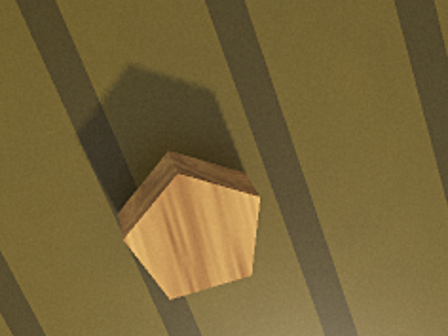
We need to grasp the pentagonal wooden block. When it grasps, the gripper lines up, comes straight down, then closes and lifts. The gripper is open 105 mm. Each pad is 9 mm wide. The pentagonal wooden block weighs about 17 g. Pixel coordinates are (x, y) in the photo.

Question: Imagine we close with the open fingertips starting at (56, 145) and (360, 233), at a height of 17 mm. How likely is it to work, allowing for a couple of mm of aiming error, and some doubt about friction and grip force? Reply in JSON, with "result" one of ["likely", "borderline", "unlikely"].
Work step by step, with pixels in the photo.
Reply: Way in: clear.
The fingers overlap it by 4 mm from their tips.
Width at the pads: 32 mm
Once gripped, the pads press on it about 20° from head-on.
Weight: about 17 g
Center of mass: (191, 224), 16 mm horizontally from the middle of where it's gripped
The pads can hold that.
Answer: {"result": "likely"}
